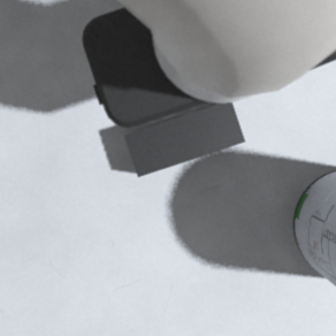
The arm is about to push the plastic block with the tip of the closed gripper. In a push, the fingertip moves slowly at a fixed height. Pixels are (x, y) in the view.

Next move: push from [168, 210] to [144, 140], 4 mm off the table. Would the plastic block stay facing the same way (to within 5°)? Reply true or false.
false
